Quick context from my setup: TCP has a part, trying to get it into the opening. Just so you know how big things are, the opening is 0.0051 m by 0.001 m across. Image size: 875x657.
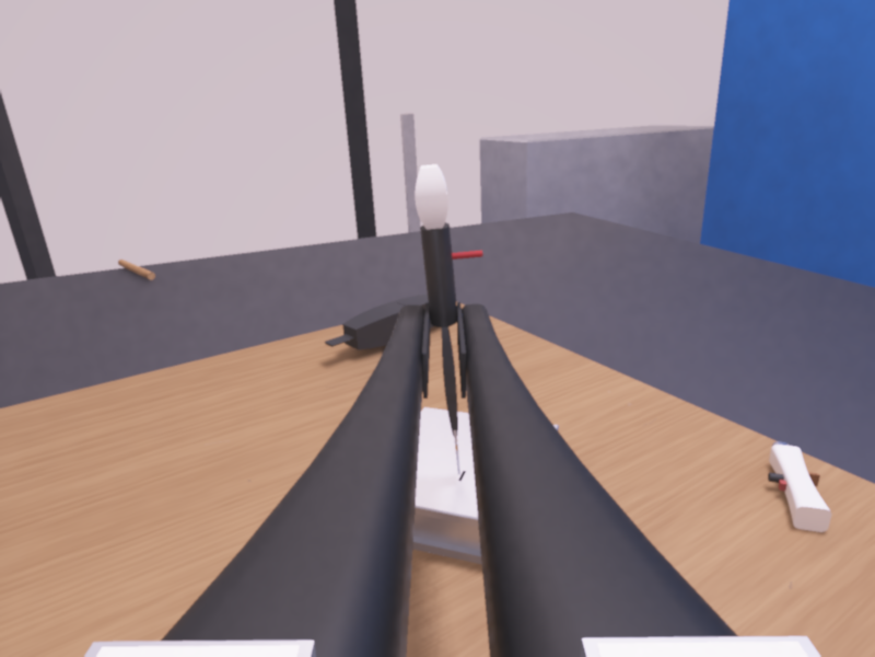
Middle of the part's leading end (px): (458, 470)
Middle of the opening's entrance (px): (462, 475)
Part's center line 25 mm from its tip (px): (451, 391)
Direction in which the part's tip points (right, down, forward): [0.10, 0.93, 0.36]
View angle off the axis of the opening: 54°

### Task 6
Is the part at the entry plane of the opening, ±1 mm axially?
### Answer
No
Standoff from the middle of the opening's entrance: 3.1 mm
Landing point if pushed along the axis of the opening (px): (459, 479)
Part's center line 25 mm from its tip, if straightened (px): (455, 391)
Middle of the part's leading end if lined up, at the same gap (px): (461, 466)

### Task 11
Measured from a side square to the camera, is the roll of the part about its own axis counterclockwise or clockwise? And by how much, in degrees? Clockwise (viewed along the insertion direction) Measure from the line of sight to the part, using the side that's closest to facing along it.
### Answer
2° clockwise

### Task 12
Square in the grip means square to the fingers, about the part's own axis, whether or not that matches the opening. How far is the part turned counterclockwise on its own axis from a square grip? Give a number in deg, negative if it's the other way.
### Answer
0

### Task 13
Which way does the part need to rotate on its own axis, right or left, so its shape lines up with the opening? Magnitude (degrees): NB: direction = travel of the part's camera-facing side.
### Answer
19° left

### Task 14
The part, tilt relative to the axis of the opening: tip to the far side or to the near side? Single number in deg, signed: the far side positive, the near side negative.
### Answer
0

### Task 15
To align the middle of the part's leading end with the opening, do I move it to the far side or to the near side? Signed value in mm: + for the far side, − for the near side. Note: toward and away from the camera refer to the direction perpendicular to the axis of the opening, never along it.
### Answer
1.5

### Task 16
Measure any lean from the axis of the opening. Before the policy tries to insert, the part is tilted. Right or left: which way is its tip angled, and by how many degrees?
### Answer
Right, 3 degrees

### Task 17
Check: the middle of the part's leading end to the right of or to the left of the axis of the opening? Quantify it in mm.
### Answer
0.9 mm left
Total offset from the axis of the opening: 1.7 mm
